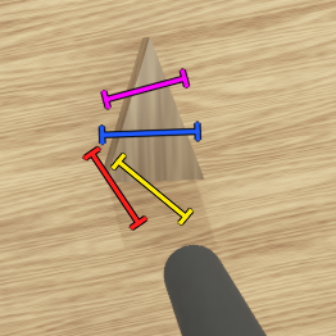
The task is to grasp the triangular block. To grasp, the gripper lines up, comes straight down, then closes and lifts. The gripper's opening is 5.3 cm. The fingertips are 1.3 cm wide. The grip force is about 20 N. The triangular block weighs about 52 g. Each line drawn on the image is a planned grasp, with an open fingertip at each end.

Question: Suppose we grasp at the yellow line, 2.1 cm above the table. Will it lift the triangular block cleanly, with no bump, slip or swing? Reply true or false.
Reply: false
